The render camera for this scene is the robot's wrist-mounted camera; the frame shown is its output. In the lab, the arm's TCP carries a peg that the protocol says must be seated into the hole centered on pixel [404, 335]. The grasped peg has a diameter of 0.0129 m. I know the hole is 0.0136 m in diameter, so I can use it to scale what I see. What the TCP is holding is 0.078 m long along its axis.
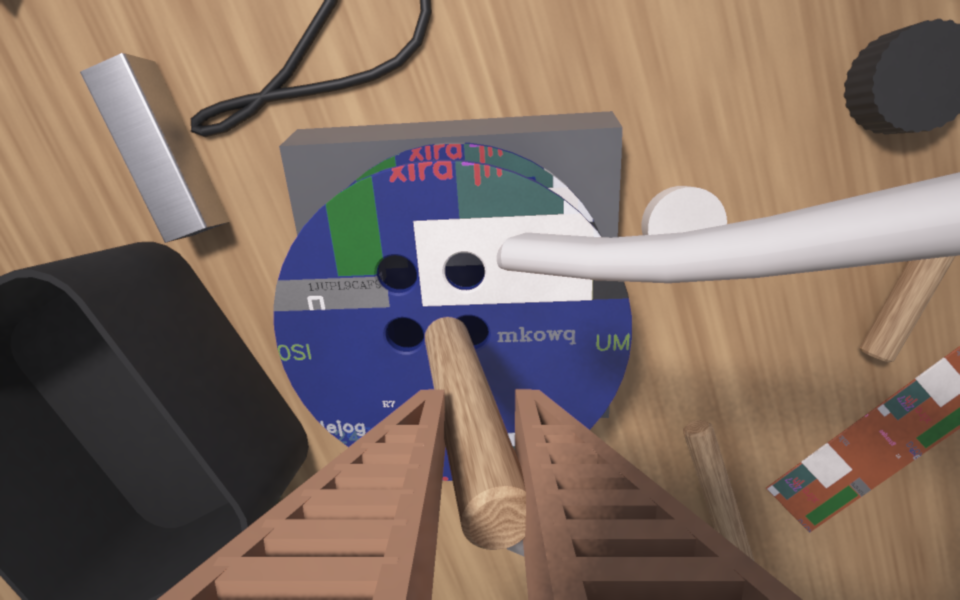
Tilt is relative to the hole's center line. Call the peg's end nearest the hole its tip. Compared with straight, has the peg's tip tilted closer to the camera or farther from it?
Farther from the camera.
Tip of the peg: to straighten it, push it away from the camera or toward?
Toward
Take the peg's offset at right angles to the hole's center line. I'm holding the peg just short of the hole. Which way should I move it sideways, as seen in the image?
Left.
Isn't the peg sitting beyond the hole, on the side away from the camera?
No
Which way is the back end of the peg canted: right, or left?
It's canted right.
